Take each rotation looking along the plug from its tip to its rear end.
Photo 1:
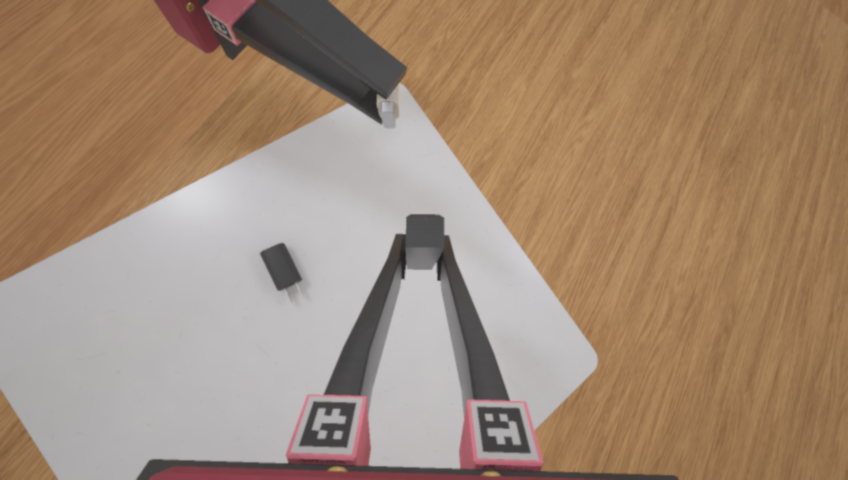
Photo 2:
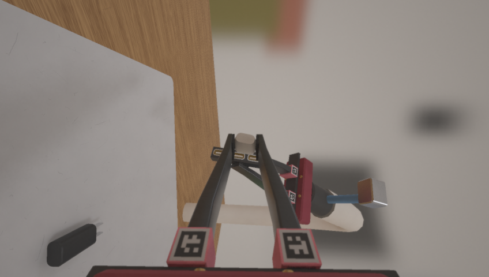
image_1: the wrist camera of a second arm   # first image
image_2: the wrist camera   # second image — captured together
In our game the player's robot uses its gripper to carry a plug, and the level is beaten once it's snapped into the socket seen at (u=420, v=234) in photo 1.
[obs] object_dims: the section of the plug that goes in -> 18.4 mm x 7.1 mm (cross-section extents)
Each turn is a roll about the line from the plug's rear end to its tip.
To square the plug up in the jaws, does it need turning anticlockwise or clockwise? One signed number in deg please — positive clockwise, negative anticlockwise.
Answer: 12
